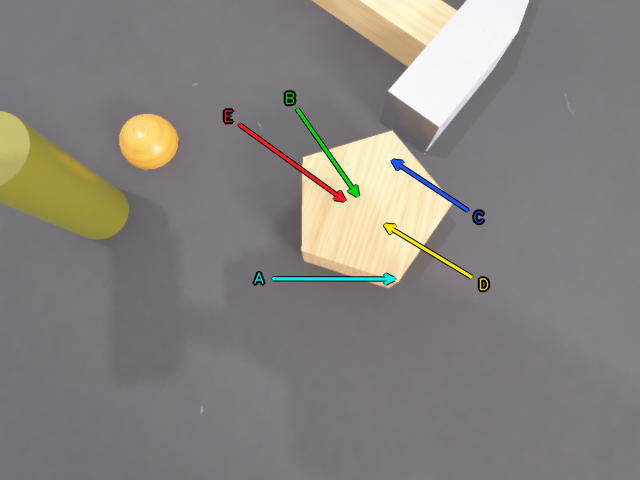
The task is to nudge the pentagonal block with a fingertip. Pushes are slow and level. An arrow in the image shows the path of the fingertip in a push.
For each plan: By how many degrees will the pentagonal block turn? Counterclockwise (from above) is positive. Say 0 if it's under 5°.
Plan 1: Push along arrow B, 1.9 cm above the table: 0
